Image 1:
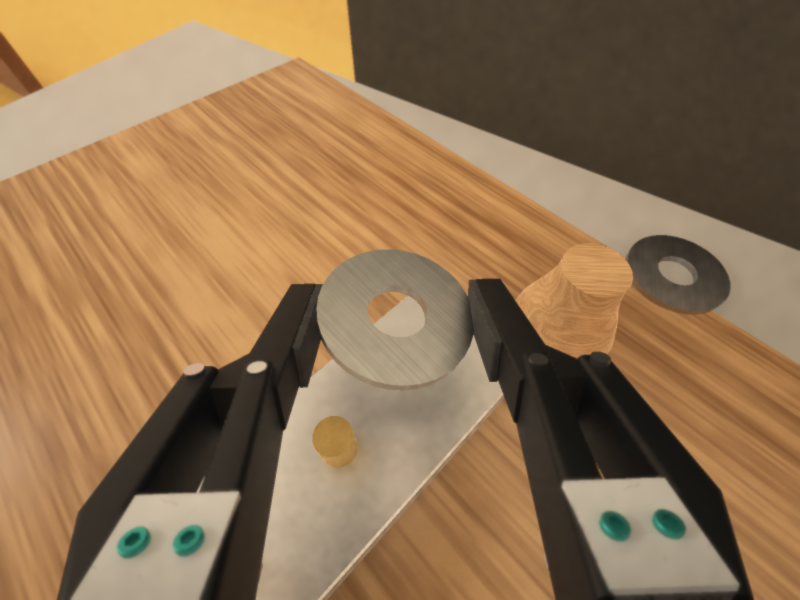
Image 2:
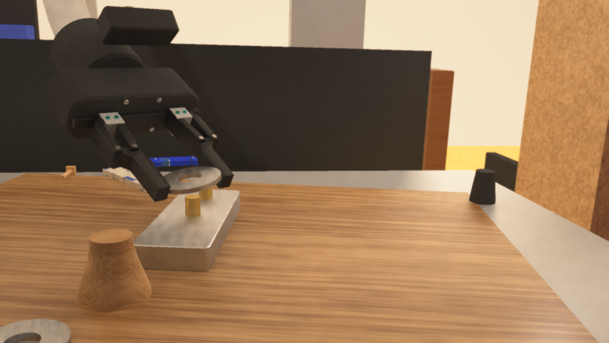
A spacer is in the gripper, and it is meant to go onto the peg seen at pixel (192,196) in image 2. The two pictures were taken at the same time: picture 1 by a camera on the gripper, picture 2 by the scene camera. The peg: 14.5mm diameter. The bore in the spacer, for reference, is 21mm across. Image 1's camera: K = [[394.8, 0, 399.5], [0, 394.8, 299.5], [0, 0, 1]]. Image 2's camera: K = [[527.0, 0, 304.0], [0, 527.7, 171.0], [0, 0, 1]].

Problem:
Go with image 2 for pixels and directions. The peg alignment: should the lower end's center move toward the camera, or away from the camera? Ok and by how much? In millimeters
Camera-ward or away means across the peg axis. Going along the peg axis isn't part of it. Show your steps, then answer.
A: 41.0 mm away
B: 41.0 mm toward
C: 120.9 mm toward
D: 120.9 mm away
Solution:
Image 2: lower end at x=190, y=181, peg at x=192, y=196
Image 1: lower end at x=395, y=316, peg at x=332, y=435
Let g be the gap along the axis, d the offset away from image 2's camera, and s the offset to the right in image 2
s ≈ -1.7 mm
In image 2 it looks 12.8 mm out along the axis: 0.96 g + 0.28 d = 12.8
In image 1 it looks 38.0 mm across the axis (right is positive): -0.91 d - 0.42 s = 38.0
Solving: g = 25.3 mm, d = -41.0 mm
=> A
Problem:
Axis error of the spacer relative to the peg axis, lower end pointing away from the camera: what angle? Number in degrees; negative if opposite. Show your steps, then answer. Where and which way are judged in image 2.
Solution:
If it were straight, the spacer would be seen about 75° from end-on
It's seen about 70° from end-on
Its upper end leans 75 - 70 = 5° toward the camera, so its lower end points away from the camera
=> +5
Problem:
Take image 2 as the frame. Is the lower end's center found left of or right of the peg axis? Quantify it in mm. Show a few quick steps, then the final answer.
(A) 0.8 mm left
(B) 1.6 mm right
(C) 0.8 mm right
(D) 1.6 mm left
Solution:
Lower end at x=190, y=181, peg at x=192, y=196
Gap along the axis ≈ 25.3 mm
Pushed straight on, it lands at x=191, y=209
Its miss has a component of 1.8 px left
Scale that way ≈ 1.11 px/mm
Offset = 1.8 / 1.11 = 1.6 mm
=> D
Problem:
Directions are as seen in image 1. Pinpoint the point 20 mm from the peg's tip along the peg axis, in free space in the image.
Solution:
x=323, y=419
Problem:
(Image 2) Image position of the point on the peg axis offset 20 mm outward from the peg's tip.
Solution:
x=192, y=176
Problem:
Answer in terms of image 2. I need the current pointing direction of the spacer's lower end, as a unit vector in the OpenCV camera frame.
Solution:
[0.10, 0.93, 0.36]
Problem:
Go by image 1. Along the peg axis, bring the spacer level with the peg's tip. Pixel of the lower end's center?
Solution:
x=396, y=348
